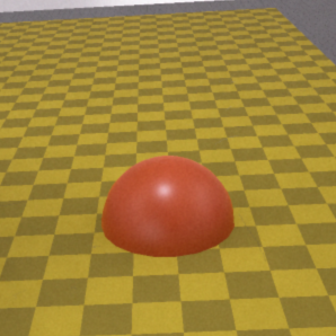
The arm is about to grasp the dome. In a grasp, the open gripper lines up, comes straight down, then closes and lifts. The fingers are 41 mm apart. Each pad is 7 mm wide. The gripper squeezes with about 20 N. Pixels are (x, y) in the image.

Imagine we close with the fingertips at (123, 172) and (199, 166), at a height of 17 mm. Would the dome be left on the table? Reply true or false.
true
